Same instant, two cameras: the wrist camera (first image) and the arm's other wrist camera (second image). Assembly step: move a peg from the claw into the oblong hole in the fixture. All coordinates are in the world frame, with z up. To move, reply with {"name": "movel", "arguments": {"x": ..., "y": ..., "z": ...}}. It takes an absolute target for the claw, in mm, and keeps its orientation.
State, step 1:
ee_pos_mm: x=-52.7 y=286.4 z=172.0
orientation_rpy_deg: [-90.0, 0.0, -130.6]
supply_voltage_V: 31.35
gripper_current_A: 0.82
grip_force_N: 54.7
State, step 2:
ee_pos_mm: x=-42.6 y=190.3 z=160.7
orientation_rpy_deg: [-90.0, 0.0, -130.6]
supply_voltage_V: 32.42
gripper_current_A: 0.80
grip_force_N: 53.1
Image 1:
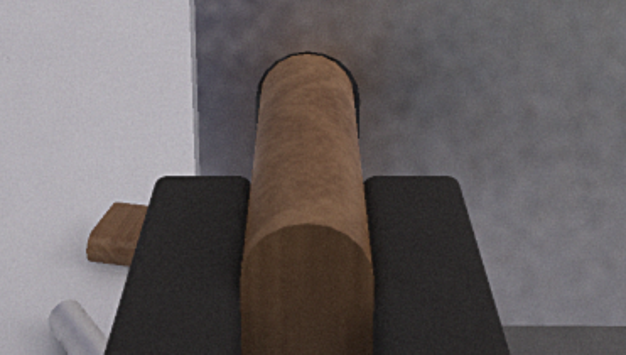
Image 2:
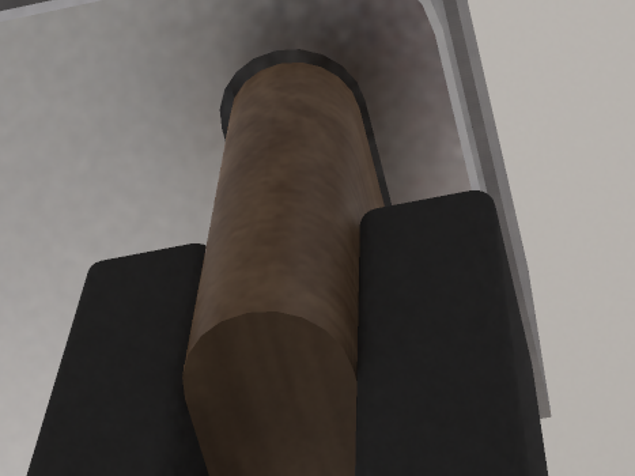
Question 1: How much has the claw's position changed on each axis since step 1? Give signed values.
x=10.1 y=-96.1 z=-11.3
